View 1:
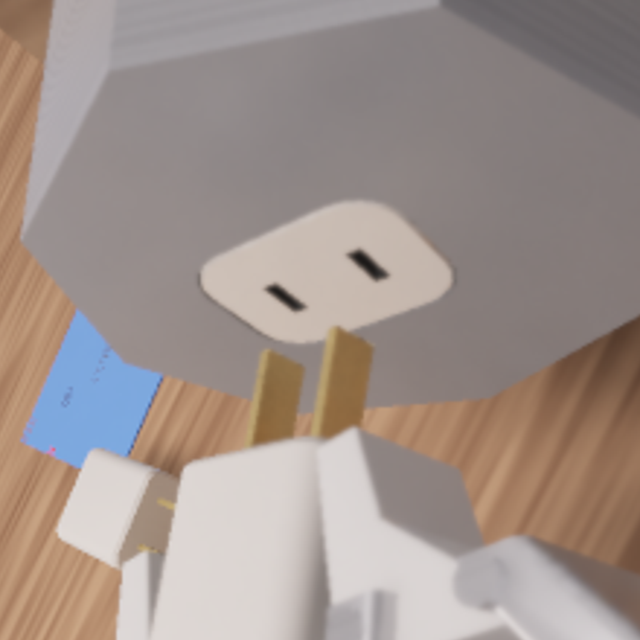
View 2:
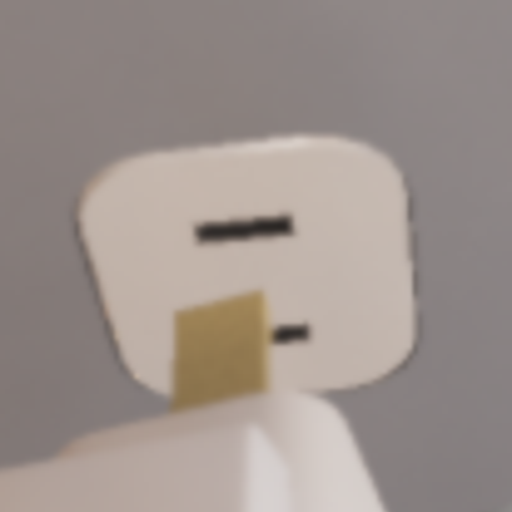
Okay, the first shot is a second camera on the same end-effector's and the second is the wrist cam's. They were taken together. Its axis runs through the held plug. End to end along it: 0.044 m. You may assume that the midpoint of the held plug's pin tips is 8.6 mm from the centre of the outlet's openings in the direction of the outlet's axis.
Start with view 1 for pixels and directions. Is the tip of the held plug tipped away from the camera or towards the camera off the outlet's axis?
towards

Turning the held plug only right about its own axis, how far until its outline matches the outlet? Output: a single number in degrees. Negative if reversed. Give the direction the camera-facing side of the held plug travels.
12

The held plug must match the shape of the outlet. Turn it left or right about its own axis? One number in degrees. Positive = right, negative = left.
12

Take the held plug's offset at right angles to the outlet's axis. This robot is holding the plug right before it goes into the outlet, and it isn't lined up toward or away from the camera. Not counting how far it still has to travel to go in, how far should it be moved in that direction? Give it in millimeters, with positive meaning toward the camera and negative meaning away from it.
+1 mm

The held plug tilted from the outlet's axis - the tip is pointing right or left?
right

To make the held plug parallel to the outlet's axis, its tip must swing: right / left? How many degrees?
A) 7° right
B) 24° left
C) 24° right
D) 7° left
D
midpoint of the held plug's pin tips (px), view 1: (316, 346)
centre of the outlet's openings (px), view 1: (325, 282)
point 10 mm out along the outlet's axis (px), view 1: (323, 352)
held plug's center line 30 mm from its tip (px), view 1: (277, 580)
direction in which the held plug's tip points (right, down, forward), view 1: [0.17, -0.97, 0.19]
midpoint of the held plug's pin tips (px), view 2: (252, 366)
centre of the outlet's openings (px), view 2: (254, 285)
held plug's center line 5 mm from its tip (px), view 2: (252, 416)
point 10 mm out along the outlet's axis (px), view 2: (258, 393)
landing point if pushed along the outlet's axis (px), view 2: (249, 274)
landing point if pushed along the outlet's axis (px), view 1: (318, 286)
